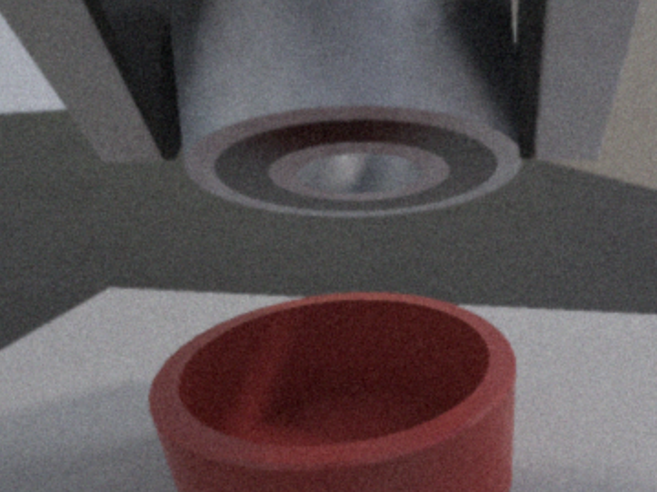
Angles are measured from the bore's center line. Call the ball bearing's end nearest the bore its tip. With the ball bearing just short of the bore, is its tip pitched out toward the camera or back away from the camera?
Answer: Out toward the camera
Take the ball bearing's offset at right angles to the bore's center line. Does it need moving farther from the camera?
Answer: No.
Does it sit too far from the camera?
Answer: Yes.
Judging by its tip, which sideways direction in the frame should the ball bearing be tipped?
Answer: Right
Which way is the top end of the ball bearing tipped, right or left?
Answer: It's tipped right.
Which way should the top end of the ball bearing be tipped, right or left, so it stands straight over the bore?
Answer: It should be tipped left.
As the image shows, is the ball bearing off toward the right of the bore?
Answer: Yes
